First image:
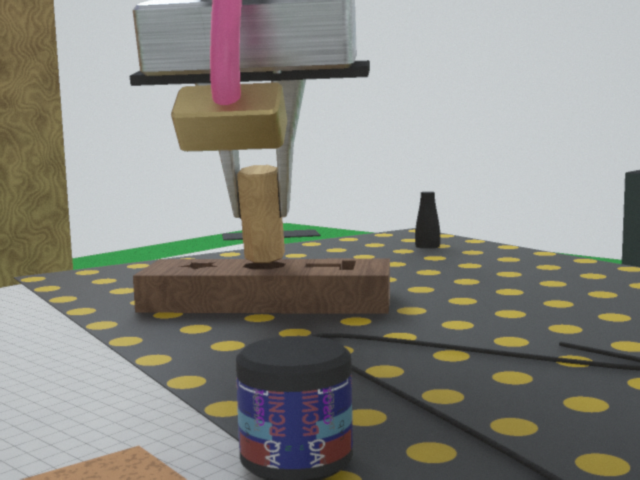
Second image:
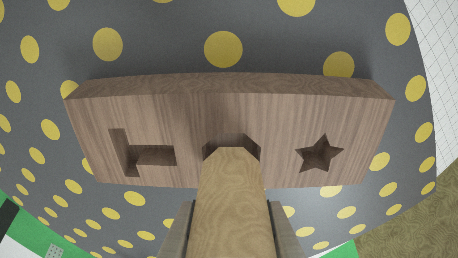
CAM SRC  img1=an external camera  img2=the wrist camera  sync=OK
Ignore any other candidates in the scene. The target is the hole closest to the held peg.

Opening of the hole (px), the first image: [264, 265]
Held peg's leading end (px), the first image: [264, 256]
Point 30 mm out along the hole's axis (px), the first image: [262, 215]
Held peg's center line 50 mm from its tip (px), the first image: [258, 176]
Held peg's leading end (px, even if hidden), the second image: [231, 169]
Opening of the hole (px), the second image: [231, 156]
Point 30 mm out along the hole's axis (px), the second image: [230, 214]
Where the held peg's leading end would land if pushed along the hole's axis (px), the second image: [231, 162]
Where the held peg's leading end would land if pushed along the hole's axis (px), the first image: [265, 264]
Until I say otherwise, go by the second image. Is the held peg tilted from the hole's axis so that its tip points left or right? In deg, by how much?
0°
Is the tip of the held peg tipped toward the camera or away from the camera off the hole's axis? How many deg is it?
Away, 11°
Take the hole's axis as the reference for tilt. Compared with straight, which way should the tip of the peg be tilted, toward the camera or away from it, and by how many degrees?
Toward the camera, 11°
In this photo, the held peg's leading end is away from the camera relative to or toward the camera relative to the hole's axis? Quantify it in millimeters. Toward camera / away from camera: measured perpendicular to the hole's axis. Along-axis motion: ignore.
Away, 3 mm
